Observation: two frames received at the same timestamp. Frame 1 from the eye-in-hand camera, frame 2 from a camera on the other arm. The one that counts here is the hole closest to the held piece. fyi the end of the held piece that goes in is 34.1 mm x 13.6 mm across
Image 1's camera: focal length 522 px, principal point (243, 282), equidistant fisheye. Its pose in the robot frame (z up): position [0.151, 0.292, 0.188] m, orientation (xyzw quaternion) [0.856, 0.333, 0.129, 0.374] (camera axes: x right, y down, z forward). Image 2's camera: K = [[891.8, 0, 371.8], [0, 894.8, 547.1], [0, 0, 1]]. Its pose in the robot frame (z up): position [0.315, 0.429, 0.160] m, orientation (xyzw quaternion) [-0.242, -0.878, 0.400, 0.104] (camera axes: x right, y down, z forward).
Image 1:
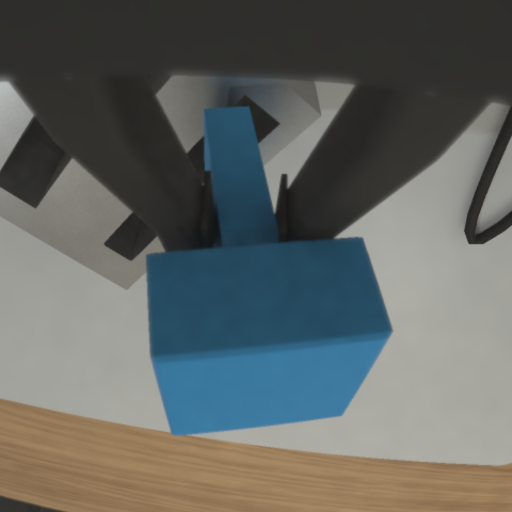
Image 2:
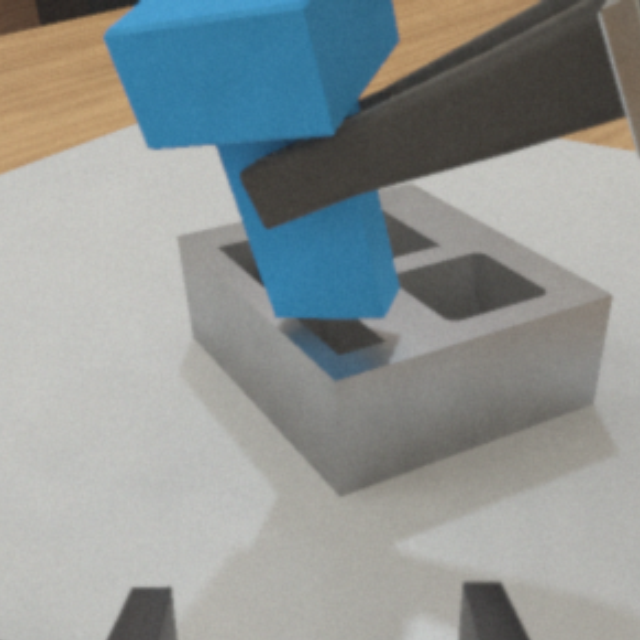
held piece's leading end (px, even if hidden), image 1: (225, 147)
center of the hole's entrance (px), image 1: (226, 144)
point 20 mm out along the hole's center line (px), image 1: (222, 178)
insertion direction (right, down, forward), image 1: [0.03, -0.73, 0.69]
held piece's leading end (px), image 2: (338, 306)
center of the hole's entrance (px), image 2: (332, 322)
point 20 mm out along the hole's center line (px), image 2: (329, 256)
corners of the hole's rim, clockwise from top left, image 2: (281, 305), (326, 293), (386, 341), (338, 355)
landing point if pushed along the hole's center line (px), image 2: (338, 323)
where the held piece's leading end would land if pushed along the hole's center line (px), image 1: (226, 139)
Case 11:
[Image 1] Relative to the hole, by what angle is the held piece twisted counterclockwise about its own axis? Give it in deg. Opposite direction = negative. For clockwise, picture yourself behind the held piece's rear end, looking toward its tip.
40
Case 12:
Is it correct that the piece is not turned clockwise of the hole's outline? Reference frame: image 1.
Yes
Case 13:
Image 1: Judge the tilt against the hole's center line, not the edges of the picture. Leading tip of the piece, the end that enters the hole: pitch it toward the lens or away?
Away
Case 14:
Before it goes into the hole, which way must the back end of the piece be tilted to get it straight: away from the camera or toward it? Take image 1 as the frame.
The back end must be tilted 9° toward the camera.
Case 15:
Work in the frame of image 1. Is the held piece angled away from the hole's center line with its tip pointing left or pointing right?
left
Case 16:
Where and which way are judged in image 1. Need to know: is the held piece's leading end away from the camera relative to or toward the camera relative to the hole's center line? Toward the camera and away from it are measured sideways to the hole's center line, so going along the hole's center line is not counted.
toward
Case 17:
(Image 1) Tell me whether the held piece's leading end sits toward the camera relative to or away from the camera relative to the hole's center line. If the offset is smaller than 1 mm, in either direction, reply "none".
toward
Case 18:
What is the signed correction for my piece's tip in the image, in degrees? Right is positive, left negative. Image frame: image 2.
-12°
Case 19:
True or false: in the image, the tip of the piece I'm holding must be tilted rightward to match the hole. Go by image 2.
False
